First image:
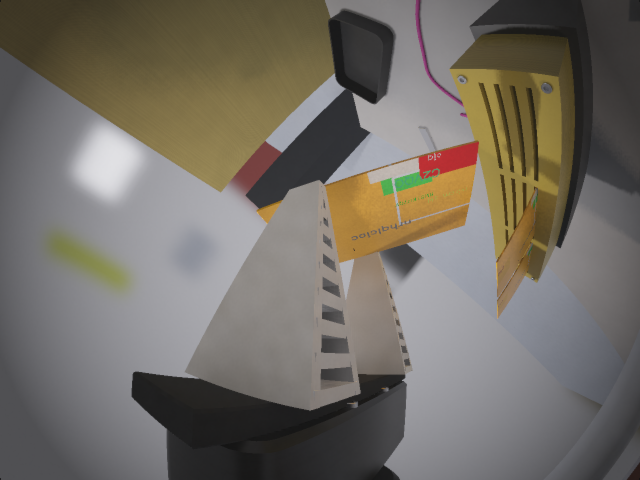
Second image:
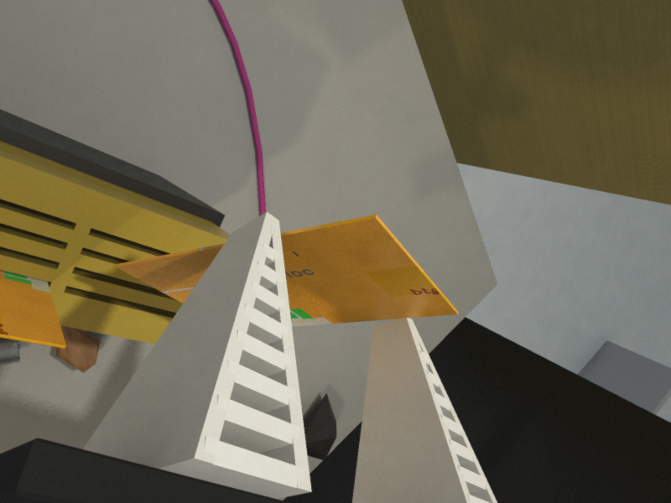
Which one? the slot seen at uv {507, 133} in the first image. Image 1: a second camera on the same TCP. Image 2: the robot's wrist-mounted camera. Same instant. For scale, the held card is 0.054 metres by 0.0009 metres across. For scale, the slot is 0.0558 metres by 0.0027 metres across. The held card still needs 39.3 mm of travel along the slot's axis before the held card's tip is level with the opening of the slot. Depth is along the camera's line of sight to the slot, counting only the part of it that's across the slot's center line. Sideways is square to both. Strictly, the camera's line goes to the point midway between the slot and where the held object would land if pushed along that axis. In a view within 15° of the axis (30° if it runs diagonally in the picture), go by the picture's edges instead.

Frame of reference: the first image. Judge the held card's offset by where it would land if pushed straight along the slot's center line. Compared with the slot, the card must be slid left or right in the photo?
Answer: Right

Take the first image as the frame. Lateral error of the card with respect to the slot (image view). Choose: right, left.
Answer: Left

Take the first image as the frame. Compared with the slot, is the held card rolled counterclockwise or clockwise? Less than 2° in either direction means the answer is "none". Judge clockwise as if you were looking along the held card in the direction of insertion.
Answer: Clockwise

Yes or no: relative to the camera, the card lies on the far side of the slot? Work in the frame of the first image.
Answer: Yes

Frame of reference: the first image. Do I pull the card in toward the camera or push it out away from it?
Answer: Pull it in toward the camera, 2.9 mm.

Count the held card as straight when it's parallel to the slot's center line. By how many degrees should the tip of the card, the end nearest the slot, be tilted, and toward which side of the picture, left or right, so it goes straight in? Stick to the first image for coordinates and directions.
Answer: 35° to the left

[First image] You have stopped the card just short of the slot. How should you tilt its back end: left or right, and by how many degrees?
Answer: Right, 35°
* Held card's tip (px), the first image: [471, 190]
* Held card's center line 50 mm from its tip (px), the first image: [365, 222]
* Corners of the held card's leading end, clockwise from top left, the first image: [477, 143], [479, 144], [465, 223], [464, 222]
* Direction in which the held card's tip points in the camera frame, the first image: [0.93, -0.28, -0.23]
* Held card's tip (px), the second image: [181, 301]
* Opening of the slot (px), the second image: [153, 271]
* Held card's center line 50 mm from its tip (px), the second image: [304, 286]
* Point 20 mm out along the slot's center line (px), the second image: [168, 288]
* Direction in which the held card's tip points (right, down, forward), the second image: [-0.86, 0.13, 0.50]
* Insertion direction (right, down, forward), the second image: [-0.55, -0.29, 0.79]
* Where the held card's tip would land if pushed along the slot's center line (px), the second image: [150, 265]
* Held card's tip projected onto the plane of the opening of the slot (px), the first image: [504, 135]

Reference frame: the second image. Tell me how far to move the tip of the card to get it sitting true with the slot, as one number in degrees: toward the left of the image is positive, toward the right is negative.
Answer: -29°

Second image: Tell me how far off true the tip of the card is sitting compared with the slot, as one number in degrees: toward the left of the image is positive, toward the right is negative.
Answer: 29°
